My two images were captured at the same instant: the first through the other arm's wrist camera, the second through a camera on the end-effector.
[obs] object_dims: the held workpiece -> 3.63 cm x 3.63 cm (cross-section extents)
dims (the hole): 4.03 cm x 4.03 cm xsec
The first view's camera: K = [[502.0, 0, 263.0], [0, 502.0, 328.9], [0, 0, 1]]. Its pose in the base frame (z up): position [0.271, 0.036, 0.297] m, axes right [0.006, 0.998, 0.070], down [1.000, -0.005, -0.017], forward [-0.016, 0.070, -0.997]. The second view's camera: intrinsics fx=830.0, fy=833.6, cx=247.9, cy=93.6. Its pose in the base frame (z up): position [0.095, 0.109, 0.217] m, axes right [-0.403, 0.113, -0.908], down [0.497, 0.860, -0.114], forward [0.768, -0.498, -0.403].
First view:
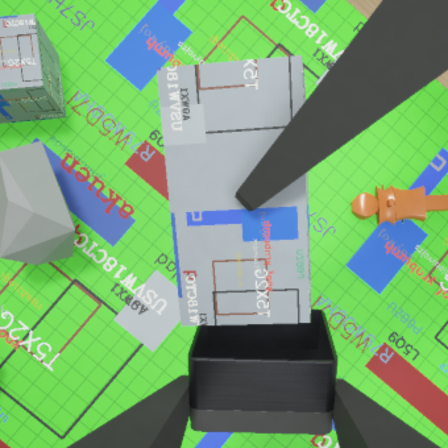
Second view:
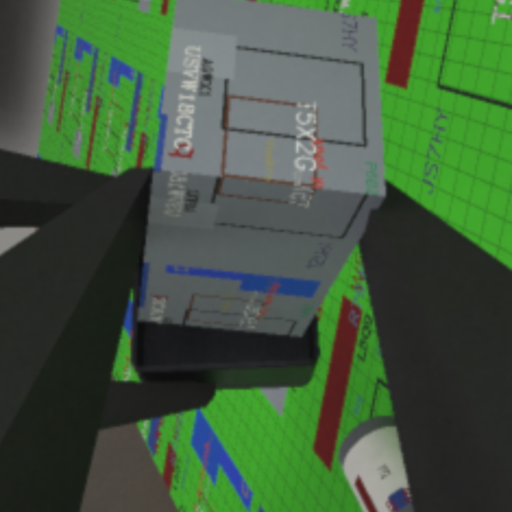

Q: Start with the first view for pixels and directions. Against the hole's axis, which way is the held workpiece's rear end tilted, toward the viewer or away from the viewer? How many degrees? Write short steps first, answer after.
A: If it were straight, the held workpiece would be seen about 69° from end-on
It's seen about 78° from end-on
Its rear end leans 78 - 69 = 9° away from the viewer, so its tip points toward the viewer
Final answer: 9° away

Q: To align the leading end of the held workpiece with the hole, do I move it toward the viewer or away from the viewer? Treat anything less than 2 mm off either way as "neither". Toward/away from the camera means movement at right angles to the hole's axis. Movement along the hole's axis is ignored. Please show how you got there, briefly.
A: The first view: tip at [252, 310], hole at [263, 330]
The second view: tip at [225, 251], hole at [223, 275]
Let g be the gap along the axis, d the offset away from the first view's camera, and s the offset to the right in the first view
s ≈ -3.5 mm
In the first view it looks 6.2 mm out along the axis: 0.92 g + 0.39 d = 6.2
In the second view it looks 0.9 mm across the axis (right is positive): 1.0 d - 0.04 s = 0.9
Solving: g = 6.4 mm, d = 0.8 mm
Final answer: neither

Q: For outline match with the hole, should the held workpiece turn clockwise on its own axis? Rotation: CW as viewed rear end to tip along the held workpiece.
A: no
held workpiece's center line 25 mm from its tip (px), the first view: [248, 229]
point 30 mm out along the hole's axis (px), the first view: [265, 236]
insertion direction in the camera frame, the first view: [-0.02, 0.92, 0.39]
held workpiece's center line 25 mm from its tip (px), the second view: [240, 201]
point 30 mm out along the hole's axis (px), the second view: [220, 229]
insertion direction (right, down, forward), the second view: [0.00, 0.50, 0.87]
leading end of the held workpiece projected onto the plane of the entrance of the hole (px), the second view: [226, 260]
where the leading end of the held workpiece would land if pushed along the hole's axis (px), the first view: [252, 329]
